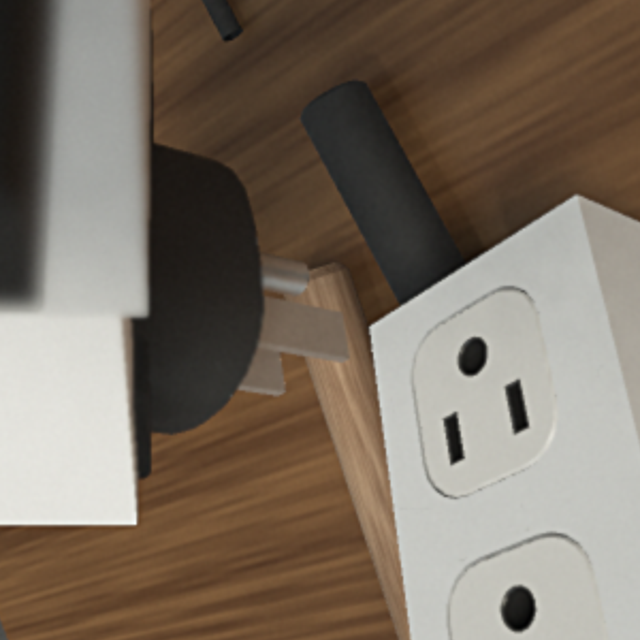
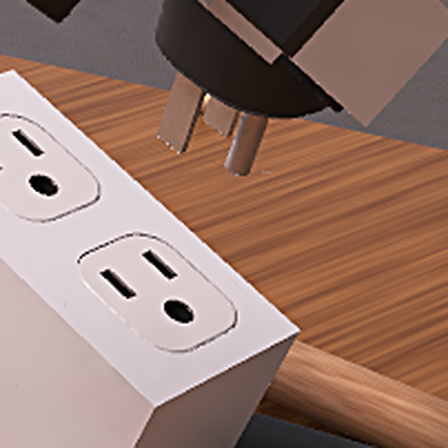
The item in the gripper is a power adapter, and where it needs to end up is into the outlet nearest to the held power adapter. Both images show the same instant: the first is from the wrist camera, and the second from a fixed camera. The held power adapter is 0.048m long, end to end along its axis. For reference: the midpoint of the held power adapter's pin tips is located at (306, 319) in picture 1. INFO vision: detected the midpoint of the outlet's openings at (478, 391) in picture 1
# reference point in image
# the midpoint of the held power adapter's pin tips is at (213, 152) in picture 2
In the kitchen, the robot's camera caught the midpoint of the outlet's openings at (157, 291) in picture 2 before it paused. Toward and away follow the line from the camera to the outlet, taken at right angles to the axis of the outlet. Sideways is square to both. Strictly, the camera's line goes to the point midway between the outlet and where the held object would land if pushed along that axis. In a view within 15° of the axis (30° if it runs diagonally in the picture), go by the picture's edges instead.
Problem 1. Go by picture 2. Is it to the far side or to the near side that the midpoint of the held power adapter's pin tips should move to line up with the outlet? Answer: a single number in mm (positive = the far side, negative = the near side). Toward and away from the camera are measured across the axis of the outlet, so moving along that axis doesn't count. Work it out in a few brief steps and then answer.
Picture 2: leading end at (213, 152), outlet at (157, 291)
Picture 1: leading end at (306, 319), outlet at (478, 391)
Let g be the gap along the axis, d the offset away from picture 2's camera, and s the offset to the right in picture 2
s ≈ -2.4 mm
In picture 2 it looks 26.9 mm out along the axis: 0.8 g + 0.6 d = 26.9
In picture 1 it looks -2.3 mm across the axis (down is positive): 0.87 d - 0.49 s = -2.3
Solving: g = 36.6 mm, d = -4.0 mm
Answer: +4.0

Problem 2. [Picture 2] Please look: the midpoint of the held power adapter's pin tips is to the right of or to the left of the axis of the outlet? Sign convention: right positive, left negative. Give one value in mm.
-2.4

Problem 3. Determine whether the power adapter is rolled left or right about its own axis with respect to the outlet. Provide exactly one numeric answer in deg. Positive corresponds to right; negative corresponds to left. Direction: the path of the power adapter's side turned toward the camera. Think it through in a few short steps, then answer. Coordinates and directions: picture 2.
Across its leading end, its midline runs from (181, 128) to (245, 177)
Matched to the outlet, that would run from (180, 128) to (247, 176)
So it's rolled about 3° left
Answer: -3

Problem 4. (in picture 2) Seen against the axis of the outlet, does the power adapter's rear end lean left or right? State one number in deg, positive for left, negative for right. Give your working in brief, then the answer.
Leading end at (213, 152)
20 mm back along its center line: (246, 60)
If it were straight, that would be at (256, 67)
The difference has a component of 12.3 px left
At about 5.71 px/mm, that's 12.3 / 5.71 = 2.2 mm
Its rear end leans asin(2.2 / 20) = 6° that way, so its leading end points right
Answer: +6

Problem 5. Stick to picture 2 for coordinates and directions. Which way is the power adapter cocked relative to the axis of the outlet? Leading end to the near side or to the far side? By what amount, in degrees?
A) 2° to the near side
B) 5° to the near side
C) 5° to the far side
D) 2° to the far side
A

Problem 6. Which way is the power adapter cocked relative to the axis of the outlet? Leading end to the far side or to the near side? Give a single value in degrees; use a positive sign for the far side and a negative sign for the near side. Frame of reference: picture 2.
-2
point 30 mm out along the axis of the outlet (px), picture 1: (323, 343)
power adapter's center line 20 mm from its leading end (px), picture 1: (182, 294)
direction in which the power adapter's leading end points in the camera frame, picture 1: [0.82, 0.17, 0.55]
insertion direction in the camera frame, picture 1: [0.83, 0.27, 0.48]
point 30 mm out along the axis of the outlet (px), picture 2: (216, 175)
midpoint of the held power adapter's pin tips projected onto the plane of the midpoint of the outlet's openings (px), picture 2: (140, 296)
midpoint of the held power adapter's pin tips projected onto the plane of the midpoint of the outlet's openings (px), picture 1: (502, 382)
